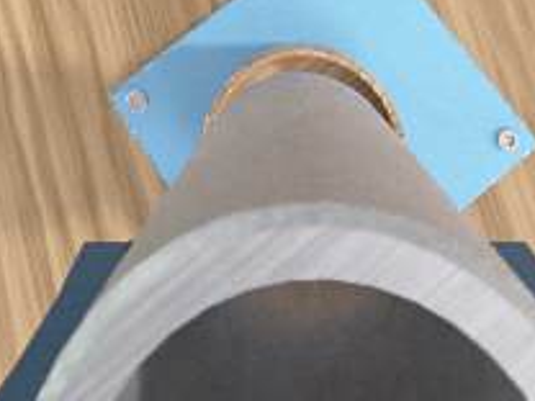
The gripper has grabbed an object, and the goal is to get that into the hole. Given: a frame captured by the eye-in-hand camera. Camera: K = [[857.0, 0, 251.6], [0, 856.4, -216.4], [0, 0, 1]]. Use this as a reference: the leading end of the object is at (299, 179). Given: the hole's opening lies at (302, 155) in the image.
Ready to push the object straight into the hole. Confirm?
Yes. It's lined up and straight, so push it straight in.
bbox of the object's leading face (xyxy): [197, 71, 402, 294]
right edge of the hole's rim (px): (400, 156)
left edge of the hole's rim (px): (207, 154)
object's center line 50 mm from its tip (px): (304, 257)
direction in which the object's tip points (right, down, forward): [0.04, 0.25, 0.97]
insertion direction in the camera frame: [0.06, 0.25, 0.97]
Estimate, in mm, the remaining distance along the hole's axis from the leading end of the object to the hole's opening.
Can't tell exactly from nearly end-on: roughly 13 to 34 mm. A side view would settle it.
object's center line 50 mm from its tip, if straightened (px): (295, 257)
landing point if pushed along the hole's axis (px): (300, 154)
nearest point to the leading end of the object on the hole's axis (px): (301, 180)
